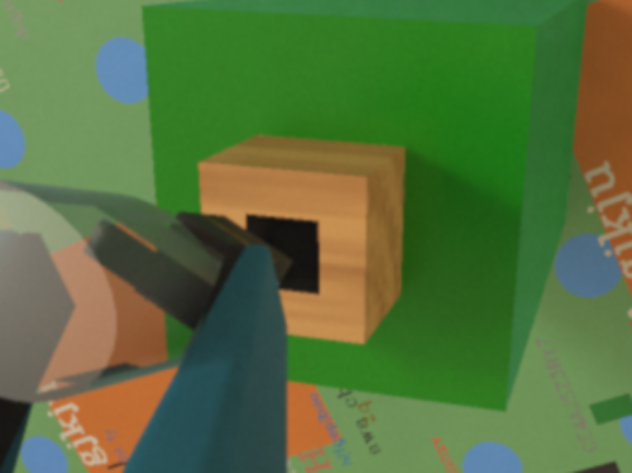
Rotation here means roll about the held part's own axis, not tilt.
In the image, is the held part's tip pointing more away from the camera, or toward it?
Away
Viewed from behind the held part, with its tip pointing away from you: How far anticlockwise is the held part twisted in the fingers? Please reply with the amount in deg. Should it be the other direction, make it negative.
-29
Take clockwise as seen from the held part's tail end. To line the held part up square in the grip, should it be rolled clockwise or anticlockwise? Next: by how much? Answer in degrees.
29° anticlockwise
